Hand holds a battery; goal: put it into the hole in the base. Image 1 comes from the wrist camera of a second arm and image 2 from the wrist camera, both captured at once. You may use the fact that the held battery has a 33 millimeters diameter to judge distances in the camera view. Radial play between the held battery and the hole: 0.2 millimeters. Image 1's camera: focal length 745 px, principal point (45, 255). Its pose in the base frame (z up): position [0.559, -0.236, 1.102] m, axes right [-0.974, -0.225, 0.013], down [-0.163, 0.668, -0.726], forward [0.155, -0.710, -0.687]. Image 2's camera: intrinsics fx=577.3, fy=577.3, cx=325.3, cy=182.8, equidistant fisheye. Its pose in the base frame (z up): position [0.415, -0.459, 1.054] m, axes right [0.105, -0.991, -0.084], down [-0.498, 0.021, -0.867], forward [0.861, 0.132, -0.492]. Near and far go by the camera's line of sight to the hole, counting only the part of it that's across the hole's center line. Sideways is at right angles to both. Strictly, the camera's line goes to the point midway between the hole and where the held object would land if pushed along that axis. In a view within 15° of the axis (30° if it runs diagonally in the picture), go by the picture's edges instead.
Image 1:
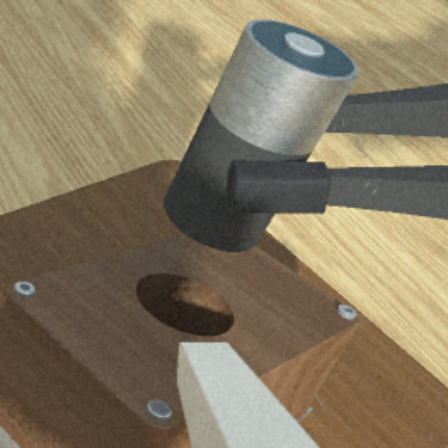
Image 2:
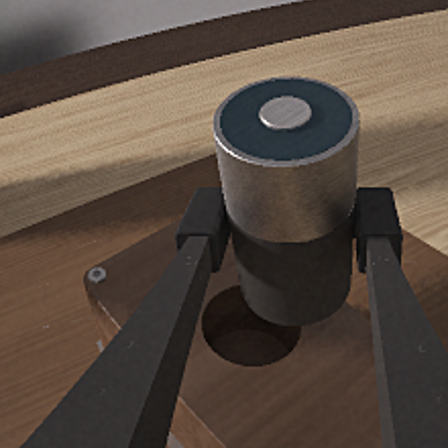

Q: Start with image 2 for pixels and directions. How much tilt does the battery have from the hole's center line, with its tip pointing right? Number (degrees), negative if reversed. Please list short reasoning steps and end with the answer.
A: Tip at (295, 280)
50 mm back along its center line: (287, 152)
If it were straight, that would be at (316, 148)
The difference has a component of 28.4 px left
At about 4.23 px/mm, that's 28.4 / 4.23 = 6.7 mm
Its rear end leans asin(6.7 / 50) = 8° that way, so its tip points right
Final answer: 8
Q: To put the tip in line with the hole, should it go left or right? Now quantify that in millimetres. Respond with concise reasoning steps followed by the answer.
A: Tip at (295, 280), hole at (251, 323)
Gap along the axis ≈ 26.0 mm
Pushed straight in, it lands at (288, 328)
Its miss has a component of 37.2 px right
Scale that way ≈ 3.02 px/mm
Offset = 37.2 / 3.02 = 12.3 mm
Final answer: left, 12.3 mm
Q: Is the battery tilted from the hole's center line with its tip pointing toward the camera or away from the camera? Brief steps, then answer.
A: Tip at (295, 280)
50 mm back along its center line: (287, 152)
If it were straight, that would be at (316, 148)
The difference has a component of 6.3 px toward the camera
At about 2.61 px/mm, that's 6.3 / 2.61 = 2.4 mm
Its rear end leans asin(2.4 / 50) = 3° that way, so its tip points away from the camera
Final answer: away
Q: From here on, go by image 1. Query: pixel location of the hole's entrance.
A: (185, 303)
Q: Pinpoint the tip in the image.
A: (211, 218)
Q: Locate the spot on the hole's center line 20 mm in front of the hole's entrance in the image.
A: (206, 252)
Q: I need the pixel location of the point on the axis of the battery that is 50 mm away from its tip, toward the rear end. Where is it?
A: (283, 82)
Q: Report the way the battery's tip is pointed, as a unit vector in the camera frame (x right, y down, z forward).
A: [-0.27, 0.73, 0.62]
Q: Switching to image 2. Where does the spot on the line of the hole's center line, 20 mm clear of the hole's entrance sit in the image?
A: (254, 286)
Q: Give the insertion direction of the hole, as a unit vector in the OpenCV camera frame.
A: [-0.14, 0.74, 0.66]
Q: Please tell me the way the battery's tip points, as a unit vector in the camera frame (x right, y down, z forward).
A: [0.00, 0.72, 0.69]
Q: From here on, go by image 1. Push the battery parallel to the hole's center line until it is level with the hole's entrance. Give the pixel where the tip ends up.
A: (184, 283)
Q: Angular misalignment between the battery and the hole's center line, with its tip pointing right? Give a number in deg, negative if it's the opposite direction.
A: -5
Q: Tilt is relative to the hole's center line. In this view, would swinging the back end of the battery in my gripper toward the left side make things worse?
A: No
